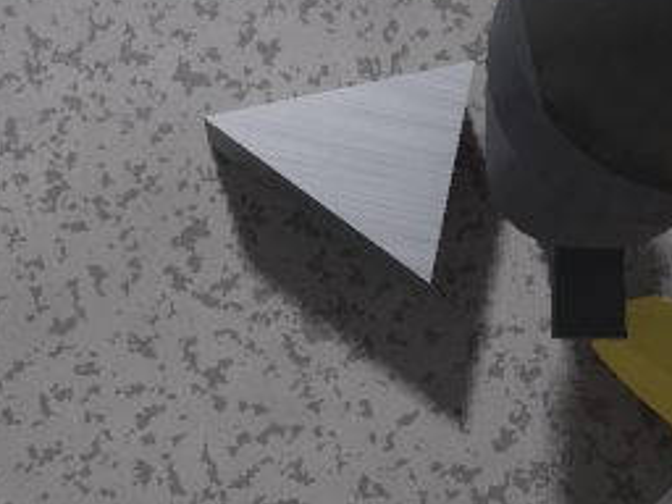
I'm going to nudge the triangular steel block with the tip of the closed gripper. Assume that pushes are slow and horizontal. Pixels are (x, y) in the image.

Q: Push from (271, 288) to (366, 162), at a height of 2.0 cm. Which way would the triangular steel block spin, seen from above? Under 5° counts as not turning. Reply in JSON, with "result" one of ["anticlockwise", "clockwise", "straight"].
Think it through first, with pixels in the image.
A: In the image, it goes mostly up.
The center of mass is at (365, 164).
The push's line passes through the center of mass.
Pushing up, through the center of mass, slides it with almost no turn.
Answer: {"result": "straight"}
